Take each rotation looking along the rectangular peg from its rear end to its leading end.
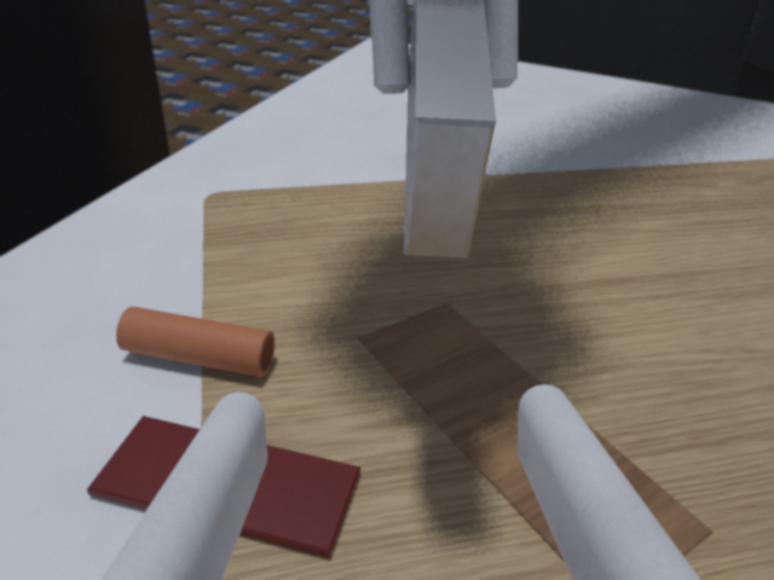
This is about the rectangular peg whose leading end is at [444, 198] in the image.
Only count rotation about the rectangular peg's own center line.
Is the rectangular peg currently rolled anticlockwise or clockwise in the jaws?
Anticlockwise
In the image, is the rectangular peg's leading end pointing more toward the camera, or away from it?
Toward
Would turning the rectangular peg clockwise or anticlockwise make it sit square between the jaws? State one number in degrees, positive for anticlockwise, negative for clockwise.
-7
